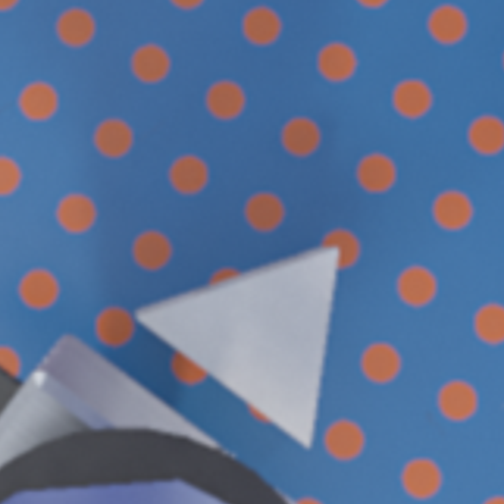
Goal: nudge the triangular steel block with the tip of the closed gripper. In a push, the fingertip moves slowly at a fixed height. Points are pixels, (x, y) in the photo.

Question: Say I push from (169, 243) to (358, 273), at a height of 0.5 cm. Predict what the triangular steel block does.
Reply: It slides, and turns clockwise by about 20° (seen from above).
